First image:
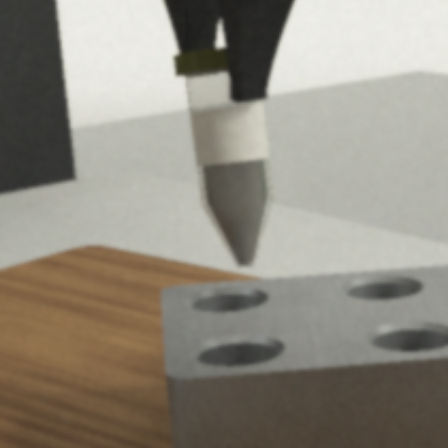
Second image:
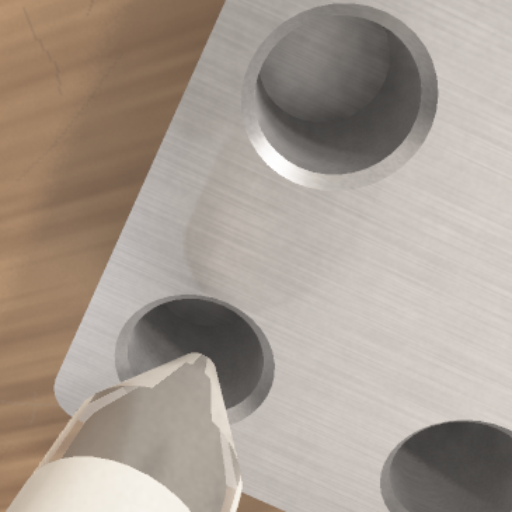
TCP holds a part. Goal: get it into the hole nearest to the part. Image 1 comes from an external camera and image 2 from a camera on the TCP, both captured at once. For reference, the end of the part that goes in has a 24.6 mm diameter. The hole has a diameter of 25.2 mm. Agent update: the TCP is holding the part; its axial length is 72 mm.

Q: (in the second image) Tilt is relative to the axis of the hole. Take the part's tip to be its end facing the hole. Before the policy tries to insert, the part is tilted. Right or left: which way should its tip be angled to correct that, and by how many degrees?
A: Left, 10 degrees

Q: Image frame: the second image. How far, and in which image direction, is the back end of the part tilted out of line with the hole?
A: 10° to the left

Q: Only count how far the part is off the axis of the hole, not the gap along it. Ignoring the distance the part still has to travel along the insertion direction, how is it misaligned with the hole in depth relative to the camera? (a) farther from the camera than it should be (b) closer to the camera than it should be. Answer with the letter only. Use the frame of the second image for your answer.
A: b

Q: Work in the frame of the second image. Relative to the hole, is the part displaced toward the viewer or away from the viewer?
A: Toward the viewer

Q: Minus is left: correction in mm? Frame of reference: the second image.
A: -0.9 mm

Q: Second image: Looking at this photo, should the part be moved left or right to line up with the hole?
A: It should be moved left.
